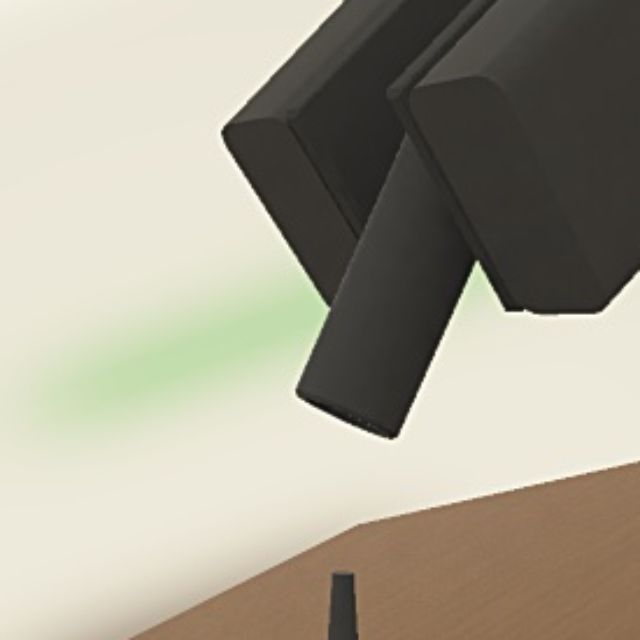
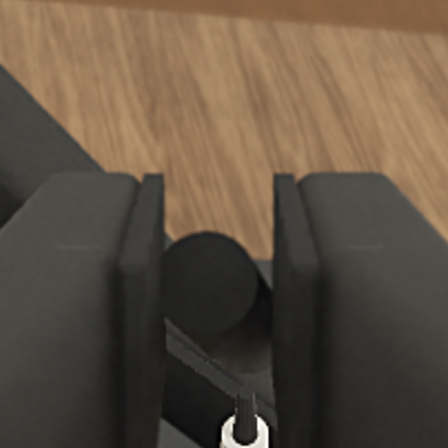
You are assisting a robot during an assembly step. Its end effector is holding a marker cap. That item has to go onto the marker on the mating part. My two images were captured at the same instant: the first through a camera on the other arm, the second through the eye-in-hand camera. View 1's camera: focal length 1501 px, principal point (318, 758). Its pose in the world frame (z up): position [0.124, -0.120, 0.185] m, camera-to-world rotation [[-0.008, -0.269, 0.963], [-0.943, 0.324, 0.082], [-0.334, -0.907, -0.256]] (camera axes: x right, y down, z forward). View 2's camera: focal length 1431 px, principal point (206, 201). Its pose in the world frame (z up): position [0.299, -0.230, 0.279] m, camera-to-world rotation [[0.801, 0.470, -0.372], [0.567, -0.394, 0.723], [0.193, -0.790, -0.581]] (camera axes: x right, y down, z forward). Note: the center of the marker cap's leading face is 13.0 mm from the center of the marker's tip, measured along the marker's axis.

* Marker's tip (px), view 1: (343, 573)
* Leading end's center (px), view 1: (345, 417)
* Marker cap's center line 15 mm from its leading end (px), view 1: (420, 245)
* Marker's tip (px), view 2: (246, 392)
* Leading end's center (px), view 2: (246, 331)
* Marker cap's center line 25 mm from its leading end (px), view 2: (212, 290)
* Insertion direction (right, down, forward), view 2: [0.01, 0.61, 0.79]
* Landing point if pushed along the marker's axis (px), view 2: (244, 392)
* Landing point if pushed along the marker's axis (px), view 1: (344, 573)
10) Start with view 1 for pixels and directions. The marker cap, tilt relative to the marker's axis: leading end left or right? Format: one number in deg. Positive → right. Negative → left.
-24
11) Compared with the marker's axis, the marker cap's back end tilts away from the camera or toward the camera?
Away
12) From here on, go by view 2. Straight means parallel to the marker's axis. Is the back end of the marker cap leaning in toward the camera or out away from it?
toward
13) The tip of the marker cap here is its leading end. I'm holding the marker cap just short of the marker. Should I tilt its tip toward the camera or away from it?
Toward the camera.
